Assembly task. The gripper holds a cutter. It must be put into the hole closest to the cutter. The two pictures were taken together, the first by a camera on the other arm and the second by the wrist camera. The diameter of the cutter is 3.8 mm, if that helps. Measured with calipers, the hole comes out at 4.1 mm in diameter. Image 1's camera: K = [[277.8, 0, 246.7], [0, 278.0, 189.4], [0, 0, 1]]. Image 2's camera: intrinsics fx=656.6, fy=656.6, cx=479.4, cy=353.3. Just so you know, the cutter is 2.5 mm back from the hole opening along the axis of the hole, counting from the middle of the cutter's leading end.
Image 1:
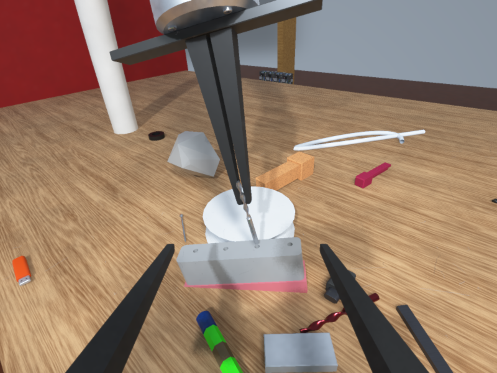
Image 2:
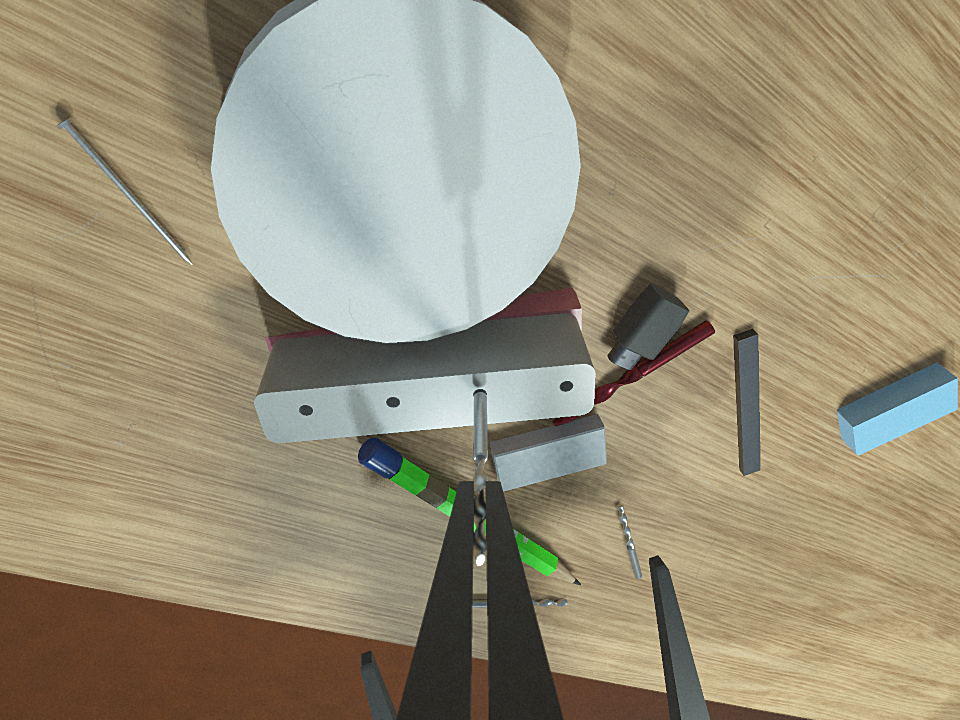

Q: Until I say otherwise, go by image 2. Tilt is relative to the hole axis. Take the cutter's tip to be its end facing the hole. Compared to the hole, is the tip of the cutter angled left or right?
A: Right.

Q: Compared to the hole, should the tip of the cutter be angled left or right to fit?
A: Left.

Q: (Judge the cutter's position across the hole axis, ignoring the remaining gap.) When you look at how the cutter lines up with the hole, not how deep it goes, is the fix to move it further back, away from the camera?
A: Yes

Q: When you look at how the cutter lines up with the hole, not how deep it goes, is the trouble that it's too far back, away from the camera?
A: No
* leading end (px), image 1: (256, 242)
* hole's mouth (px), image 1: (257, 246)
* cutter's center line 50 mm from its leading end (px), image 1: (239, 189)
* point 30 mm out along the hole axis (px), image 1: (250, 215)
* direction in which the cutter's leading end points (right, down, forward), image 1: [0.25, 0.83, 0.50]
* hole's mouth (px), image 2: (479, 394)
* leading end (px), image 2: (480, 396)
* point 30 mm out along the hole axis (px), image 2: (487, 469)
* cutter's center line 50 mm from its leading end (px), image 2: (480, 538)
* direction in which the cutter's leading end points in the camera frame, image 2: [0.00, -0.58, 0.81]
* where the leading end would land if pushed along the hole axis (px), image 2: (479, 390)
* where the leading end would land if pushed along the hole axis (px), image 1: (257, 245)

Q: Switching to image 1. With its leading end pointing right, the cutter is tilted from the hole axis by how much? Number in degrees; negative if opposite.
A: 4
